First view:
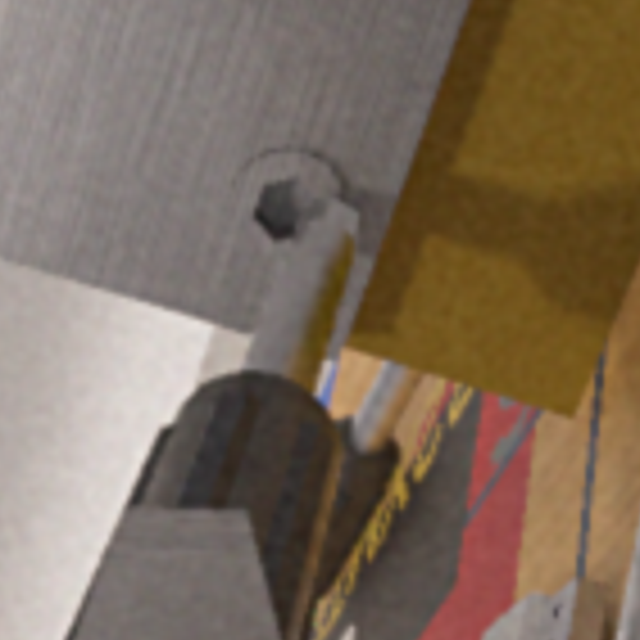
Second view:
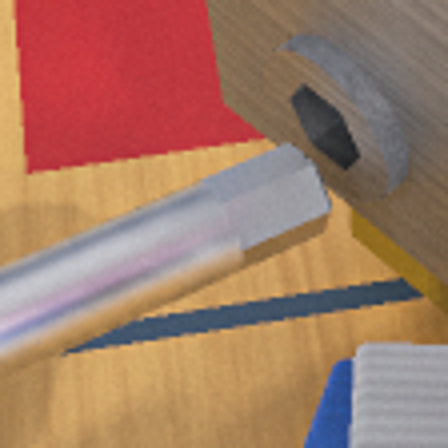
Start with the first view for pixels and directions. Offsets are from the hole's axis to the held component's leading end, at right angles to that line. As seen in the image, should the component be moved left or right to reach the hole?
Left
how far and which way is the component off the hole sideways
6.1 mm right
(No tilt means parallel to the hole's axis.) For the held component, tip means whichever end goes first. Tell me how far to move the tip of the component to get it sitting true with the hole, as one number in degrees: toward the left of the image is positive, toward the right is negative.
8°
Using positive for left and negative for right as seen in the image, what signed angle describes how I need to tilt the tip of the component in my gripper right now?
8°
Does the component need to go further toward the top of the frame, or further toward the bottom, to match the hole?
Further toward the top
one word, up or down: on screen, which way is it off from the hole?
down
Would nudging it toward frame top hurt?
No
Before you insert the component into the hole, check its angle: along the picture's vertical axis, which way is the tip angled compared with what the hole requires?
Up
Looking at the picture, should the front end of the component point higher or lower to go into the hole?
lower
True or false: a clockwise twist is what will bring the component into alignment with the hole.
True
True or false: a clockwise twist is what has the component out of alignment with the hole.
False
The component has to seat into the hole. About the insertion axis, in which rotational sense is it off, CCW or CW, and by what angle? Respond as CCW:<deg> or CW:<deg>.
CCW:15
